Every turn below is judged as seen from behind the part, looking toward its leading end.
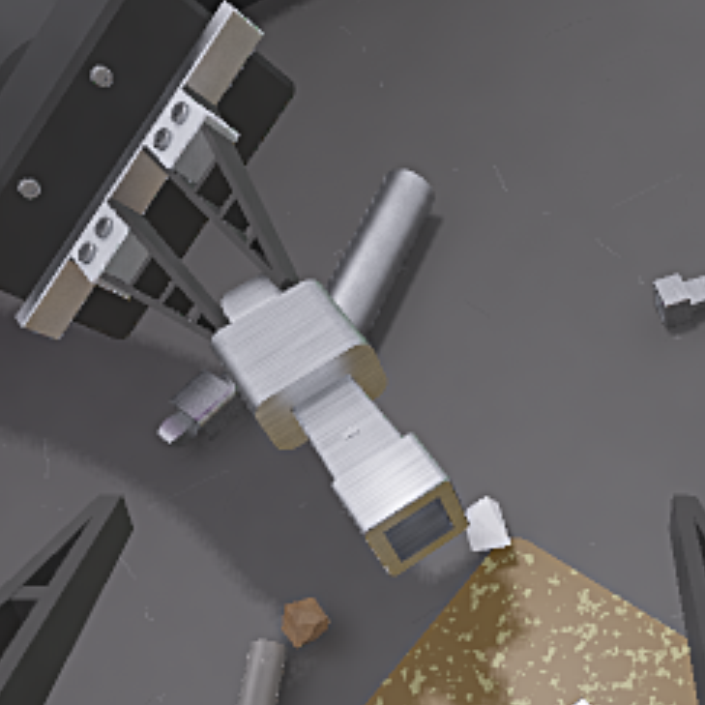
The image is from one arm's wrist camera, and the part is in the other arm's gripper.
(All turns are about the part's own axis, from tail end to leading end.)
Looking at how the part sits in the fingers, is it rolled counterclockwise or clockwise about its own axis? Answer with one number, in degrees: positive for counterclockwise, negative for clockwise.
26
